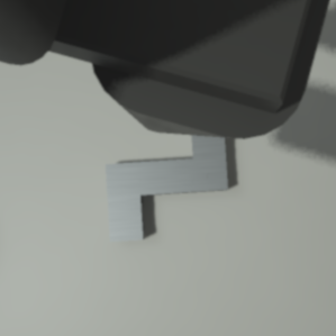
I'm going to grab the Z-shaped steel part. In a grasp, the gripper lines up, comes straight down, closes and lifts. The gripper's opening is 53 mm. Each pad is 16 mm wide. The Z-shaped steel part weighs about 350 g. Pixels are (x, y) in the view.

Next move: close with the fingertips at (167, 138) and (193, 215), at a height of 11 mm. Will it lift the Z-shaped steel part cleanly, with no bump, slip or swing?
Yes.
